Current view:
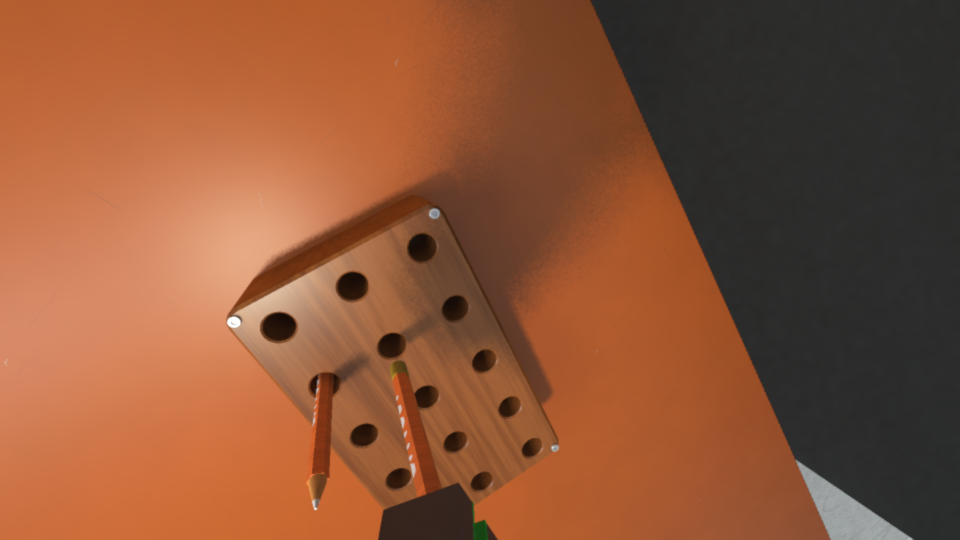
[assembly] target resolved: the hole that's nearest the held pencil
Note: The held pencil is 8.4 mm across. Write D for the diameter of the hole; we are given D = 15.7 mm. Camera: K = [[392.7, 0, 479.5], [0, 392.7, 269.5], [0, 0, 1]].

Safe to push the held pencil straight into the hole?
Yes. It's lined up and straight, so slide it straight in.
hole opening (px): [392, 346]
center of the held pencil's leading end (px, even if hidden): [397, 366]
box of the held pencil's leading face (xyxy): [391, 361, 404, 372]
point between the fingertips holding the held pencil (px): [443, 523]
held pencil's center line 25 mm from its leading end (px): [404, 393]
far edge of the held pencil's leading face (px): [399, 372]
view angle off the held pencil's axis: 30 deg
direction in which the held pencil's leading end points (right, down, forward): [-0.32, -0.27, 0.91]
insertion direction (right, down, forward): [-0.32, -0.27, 0.91]
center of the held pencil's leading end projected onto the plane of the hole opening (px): [392, 346]
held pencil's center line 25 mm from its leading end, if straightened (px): [404, 393]
